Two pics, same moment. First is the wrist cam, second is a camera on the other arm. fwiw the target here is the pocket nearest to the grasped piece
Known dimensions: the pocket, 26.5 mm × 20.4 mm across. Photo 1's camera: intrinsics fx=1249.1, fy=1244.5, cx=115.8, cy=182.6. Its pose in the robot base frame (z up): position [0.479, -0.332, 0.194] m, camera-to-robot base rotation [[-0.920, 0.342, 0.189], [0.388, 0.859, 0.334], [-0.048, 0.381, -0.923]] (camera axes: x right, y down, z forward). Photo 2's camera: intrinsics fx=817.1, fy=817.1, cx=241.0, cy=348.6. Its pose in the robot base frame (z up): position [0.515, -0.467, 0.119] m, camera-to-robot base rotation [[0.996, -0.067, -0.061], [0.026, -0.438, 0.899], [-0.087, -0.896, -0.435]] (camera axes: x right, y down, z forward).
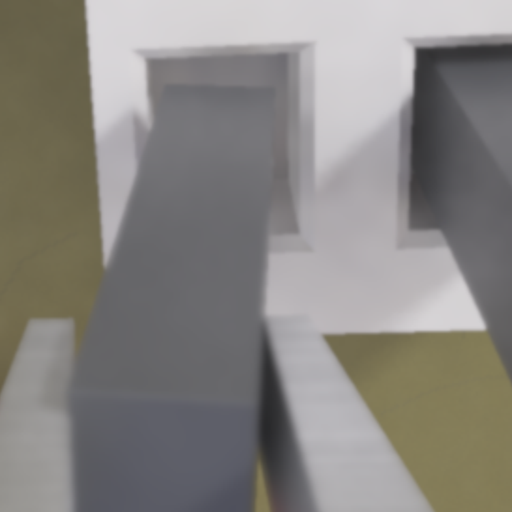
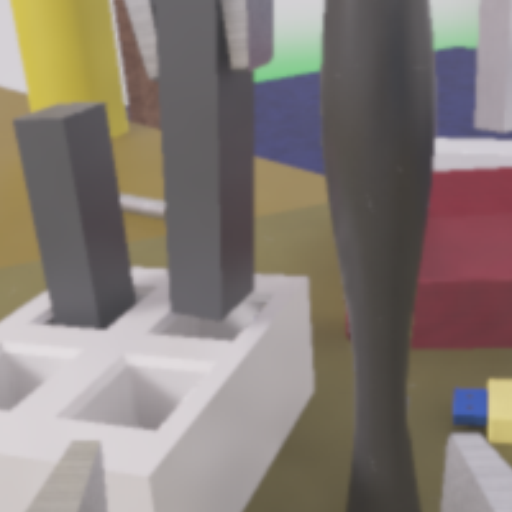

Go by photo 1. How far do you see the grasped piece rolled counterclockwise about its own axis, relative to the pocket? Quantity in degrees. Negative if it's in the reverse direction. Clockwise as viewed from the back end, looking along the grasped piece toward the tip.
-3
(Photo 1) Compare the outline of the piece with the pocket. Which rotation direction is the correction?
Counterclockwise
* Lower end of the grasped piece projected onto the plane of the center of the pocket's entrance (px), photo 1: (217, 148)
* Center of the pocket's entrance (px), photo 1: (224, 153)
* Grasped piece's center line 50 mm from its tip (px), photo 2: (208, 101)
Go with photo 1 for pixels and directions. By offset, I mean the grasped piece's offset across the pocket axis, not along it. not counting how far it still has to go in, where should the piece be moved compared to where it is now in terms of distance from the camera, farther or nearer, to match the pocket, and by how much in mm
farther, 0.8 mm
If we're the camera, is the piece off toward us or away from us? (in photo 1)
toward us
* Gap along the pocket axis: 3.6 mm
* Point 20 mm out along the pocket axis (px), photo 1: (230, 213)
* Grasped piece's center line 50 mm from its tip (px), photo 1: (187, 348)
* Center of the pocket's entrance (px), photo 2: (212, 312)
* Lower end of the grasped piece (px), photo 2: (213, 301)
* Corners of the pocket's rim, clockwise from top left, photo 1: (144, 62), (301, 55), (301, 240), (153, 244)
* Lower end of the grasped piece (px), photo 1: (218, 158)
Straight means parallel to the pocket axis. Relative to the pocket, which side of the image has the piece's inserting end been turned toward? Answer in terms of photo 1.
Right
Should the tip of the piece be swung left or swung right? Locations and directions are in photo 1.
It should be swung left.
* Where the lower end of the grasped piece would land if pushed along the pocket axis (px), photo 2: (214, 314)
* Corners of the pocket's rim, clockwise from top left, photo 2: (154, 331), (197, 291), (266, 295), (230, 337)
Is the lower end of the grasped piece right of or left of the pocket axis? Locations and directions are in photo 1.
Left
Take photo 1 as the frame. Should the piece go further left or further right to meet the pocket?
right
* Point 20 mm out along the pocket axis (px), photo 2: (204, 239)
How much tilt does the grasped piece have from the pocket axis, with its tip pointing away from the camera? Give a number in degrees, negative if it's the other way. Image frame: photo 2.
2
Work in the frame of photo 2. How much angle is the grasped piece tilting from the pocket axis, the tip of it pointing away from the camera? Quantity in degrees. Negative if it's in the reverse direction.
2
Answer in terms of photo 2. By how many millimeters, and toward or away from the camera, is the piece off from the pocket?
1.1 mm toward the camera.
